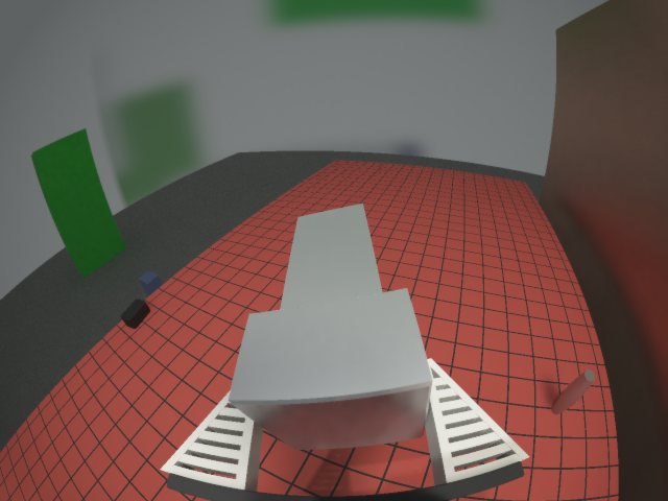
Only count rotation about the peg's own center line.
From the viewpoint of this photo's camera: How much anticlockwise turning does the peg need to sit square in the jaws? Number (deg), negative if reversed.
-11
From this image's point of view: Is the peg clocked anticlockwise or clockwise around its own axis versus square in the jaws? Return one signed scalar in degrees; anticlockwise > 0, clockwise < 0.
11
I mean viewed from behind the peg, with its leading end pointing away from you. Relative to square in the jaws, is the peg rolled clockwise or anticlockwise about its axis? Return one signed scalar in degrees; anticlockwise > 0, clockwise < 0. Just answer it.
11
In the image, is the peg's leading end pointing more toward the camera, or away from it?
Away
